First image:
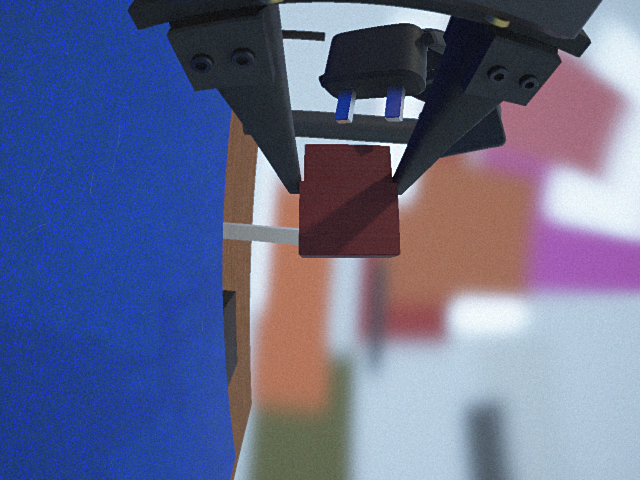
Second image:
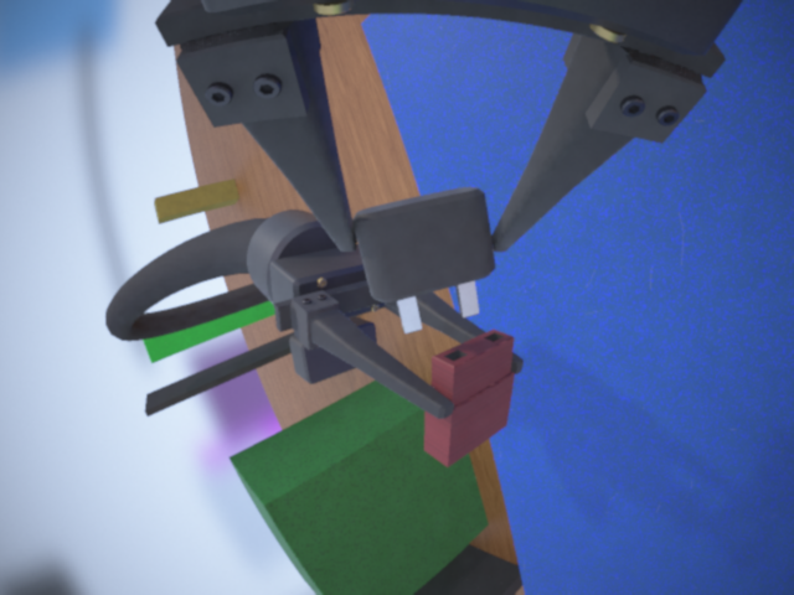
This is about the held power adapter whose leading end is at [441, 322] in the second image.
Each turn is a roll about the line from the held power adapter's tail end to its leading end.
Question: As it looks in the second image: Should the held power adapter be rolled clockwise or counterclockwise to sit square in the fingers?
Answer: clockwise
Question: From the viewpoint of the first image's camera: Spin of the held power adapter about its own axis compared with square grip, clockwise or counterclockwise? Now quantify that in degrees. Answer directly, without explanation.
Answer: clockwise, 9°
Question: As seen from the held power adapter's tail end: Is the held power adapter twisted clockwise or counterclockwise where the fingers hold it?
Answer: counterclockwise
